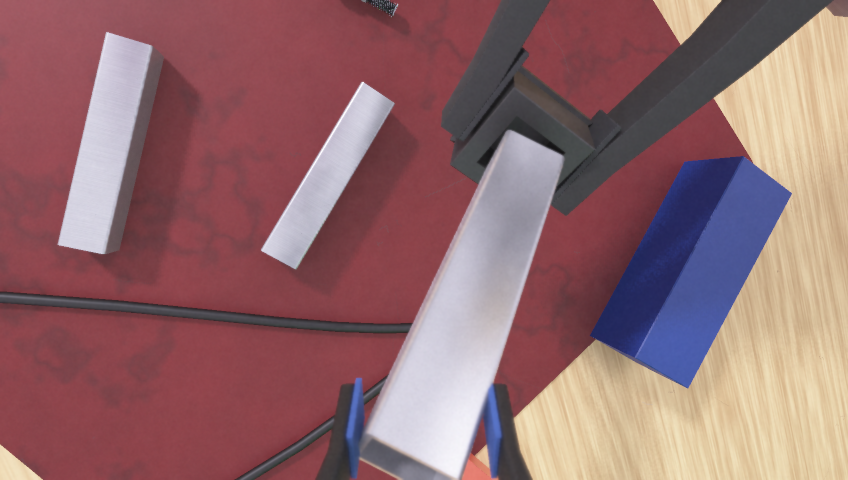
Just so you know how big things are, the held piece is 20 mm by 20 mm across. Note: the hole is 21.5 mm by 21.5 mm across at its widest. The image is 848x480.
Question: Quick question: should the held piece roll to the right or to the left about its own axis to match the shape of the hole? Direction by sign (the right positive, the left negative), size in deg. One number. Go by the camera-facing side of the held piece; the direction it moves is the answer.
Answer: 14.7
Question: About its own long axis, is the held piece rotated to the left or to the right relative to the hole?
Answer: left
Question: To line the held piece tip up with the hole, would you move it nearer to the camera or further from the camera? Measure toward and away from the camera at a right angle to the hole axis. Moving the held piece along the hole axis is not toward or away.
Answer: further
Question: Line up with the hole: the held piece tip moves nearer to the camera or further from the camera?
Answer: further
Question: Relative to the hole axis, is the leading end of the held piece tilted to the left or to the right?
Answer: right
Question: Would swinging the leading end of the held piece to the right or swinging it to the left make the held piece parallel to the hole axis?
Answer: left
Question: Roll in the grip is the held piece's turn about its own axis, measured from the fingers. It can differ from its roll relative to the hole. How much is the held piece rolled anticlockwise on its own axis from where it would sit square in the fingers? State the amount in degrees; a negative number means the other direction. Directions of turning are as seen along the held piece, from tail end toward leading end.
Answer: -16.1
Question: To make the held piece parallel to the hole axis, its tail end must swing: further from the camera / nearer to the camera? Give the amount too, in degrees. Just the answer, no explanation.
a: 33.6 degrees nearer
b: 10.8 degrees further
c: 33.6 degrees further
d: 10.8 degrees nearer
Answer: d
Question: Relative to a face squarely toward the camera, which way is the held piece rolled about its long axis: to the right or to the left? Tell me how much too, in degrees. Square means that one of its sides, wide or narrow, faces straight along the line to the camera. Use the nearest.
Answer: 7.8 degrees right
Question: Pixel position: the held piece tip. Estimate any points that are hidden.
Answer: [523, 165]
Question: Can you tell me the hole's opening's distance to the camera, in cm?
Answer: 17.7 cm
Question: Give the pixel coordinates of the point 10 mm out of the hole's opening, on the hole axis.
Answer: [520, 171]
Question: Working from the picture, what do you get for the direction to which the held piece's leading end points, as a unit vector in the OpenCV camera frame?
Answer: [0.37, -0.70, 0.61]
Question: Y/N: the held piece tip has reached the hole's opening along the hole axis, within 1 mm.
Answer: no
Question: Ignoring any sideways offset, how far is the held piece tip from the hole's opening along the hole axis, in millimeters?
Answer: 12.7 mm
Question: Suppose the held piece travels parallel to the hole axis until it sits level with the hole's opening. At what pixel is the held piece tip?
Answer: [522, 148]
